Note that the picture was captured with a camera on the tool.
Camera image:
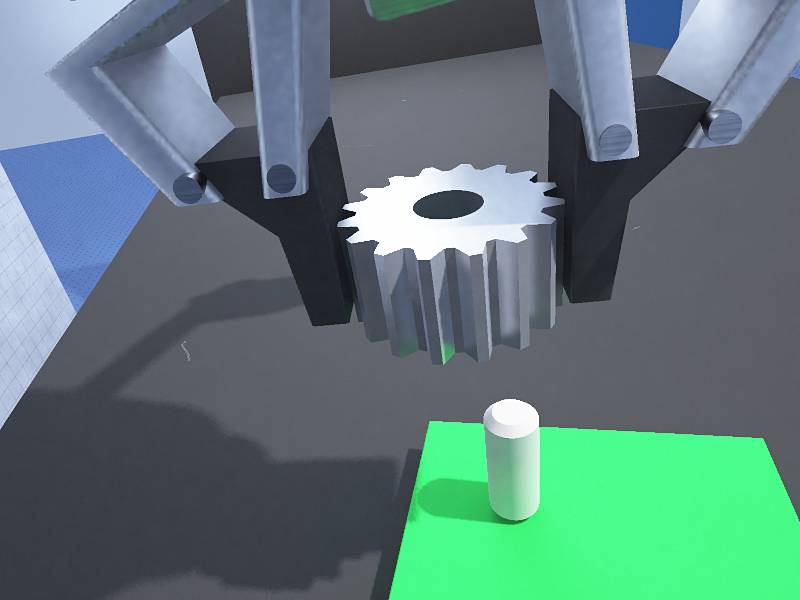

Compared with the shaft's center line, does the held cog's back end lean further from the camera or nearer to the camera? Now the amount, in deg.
1.2° nearer
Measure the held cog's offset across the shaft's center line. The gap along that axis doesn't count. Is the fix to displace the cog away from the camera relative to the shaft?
Yes
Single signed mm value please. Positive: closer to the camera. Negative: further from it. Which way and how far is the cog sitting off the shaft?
1.3
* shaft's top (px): [510, 411]
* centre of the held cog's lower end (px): [457, 300]
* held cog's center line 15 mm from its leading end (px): [450, 232]
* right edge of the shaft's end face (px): [529, 411]
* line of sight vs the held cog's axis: 57.1°
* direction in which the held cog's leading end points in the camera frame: [0.14, 0.84, 0.53]
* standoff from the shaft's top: 0.0316 m
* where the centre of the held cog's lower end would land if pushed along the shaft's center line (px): [468, 417]
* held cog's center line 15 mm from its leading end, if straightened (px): [451, 231]
